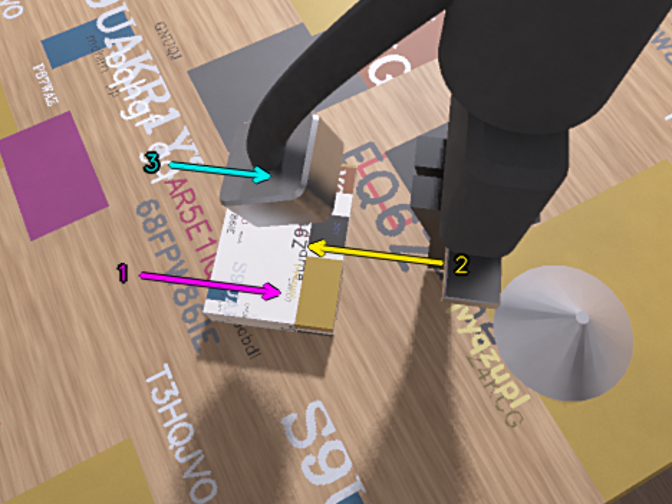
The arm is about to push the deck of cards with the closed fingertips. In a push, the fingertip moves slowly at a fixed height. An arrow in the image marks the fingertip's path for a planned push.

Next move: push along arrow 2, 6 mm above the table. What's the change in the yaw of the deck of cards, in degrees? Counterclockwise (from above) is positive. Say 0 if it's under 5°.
0
